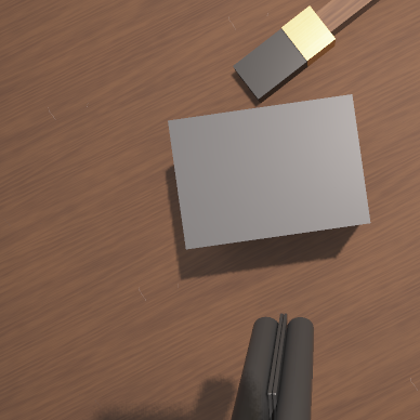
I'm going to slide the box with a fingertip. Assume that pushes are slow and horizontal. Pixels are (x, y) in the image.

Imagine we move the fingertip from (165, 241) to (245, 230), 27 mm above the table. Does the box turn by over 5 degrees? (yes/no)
yes
